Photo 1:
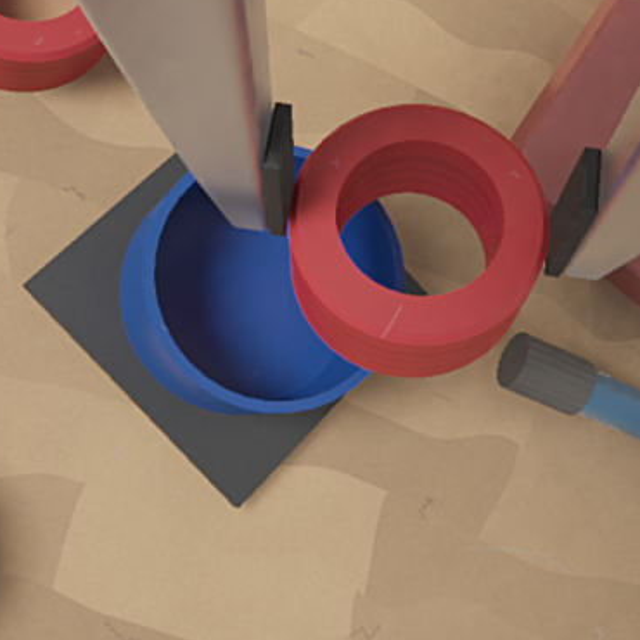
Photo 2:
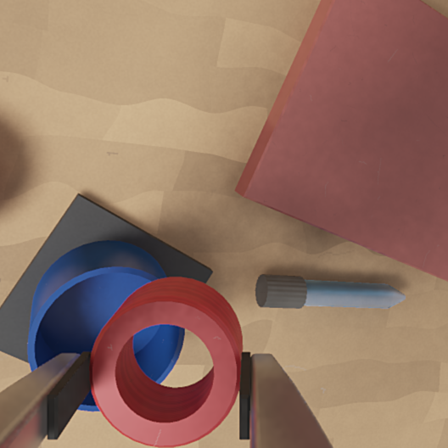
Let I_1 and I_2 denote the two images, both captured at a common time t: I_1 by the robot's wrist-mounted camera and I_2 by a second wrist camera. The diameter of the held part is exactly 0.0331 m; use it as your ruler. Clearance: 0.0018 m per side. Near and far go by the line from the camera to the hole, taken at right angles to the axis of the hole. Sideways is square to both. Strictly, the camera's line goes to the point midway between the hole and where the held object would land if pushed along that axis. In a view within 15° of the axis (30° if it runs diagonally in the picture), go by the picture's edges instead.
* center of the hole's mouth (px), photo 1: [279, 274]
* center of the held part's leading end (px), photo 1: [409, 262]
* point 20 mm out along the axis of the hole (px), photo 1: [323, 254]
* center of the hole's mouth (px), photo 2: [110, 340]
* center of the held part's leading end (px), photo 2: [175, 344]
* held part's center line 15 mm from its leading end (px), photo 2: [166, 369]
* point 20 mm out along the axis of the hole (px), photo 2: [117, 382]
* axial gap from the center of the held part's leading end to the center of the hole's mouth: 13.2 mm
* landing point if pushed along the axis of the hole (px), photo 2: [166, 320]
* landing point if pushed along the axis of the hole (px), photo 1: [375, 275]
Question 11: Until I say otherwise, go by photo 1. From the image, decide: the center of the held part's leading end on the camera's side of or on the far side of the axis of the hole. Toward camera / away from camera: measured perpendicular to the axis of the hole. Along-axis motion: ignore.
far side
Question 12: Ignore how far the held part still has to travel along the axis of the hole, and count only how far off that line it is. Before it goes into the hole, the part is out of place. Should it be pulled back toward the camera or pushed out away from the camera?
Pulled back
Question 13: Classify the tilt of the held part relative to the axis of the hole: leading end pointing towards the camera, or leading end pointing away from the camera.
away
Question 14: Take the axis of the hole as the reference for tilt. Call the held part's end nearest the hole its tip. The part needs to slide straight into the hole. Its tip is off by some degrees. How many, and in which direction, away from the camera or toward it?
12.1 degrees, away from the camera.
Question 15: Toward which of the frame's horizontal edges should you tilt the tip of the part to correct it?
Toward the top edge
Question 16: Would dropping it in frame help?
No
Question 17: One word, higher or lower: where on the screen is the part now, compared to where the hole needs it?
lower
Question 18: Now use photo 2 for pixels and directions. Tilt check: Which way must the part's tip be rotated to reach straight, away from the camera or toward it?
The tip must be rotated 13.4° toward the camera.
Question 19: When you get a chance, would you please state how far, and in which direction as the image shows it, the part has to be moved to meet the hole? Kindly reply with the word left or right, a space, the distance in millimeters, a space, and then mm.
left 15.1 mm
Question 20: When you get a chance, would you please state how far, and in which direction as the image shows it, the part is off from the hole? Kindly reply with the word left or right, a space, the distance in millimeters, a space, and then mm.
right 15.1 mm
